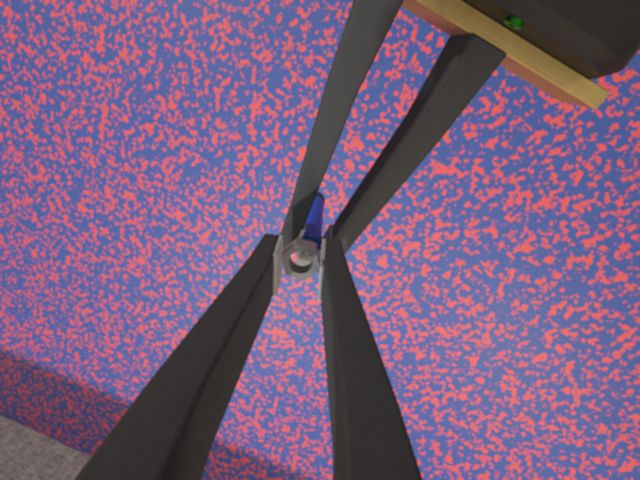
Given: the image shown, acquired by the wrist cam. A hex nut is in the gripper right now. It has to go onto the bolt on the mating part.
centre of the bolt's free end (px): (306, 263)
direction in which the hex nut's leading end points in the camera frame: [0.03, -0.35, 0.94]
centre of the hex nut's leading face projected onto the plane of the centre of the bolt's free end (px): (302, 251)
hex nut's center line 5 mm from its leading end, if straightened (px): (300, 262)
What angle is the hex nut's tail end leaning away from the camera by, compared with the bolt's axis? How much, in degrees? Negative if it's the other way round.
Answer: -8.5
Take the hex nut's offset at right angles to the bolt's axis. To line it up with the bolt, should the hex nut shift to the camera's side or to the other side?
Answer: the other side
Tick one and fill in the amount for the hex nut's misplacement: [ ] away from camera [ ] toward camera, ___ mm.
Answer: Toward camera, 5.2 mm
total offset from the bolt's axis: 5.6 mm
